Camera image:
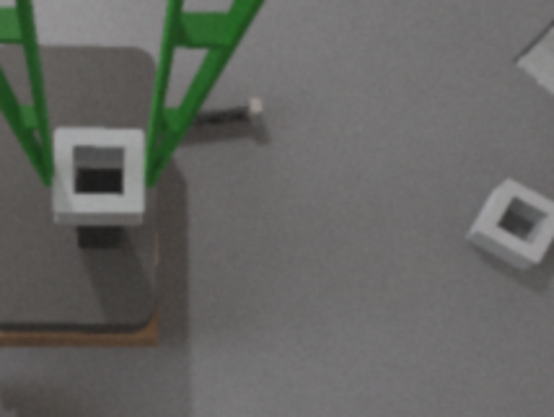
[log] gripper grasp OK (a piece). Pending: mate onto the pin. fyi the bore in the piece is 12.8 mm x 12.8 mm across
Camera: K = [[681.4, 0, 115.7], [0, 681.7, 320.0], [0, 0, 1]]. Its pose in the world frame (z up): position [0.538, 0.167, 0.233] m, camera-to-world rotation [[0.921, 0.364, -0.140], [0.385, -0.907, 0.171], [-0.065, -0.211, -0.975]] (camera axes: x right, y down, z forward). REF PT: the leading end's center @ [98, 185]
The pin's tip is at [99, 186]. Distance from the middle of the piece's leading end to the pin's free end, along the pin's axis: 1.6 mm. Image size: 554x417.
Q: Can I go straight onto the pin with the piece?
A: Yes. It's lined up and straight, so guide it straight on.

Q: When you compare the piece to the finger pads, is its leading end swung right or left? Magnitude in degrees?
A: 0.3° right

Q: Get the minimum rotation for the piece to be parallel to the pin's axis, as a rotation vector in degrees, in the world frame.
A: [0, 0, 0]

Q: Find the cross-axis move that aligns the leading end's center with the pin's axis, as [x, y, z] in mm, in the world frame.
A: [-0.1, 0.2, 0.0]

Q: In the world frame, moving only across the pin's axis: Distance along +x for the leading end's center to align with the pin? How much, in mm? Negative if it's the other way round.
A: -0.1

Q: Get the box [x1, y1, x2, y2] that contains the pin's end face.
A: [82, 171, 115, 202]

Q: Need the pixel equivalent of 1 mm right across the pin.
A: 3.9

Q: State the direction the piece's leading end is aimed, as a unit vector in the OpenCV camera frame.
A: [-0.02, 0.21, 0.98]

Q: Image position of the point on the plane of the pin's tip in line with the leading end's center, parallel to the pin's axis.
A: [99, 187]

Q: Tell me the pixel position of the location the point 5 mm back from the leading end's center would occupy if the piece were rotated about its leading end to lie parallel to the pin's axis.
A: [98, 176]
